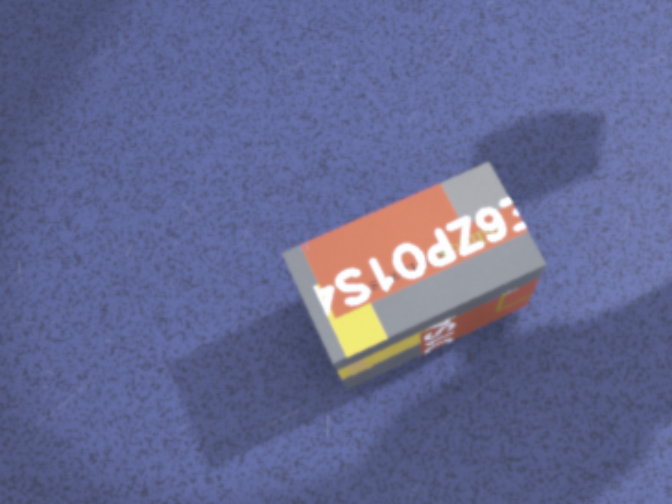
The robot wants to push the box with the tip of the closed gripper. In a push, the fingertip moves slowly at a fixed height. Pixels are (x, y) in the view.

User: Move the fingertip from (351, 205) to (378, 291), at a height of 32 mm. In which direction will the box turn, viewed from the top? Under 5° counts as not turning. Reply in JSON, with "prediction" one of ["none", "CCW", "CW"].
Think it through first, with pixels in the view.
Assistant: In the view, it goes mostly down.
The center of mass is at (414, 281). Projected to the push's height, it's at (414, 276).
The push's line passes left of the center of mass.
Pushing down, left of the center of mass, turns it counterclockwise.
Answer: {"prediction": "CCW"}
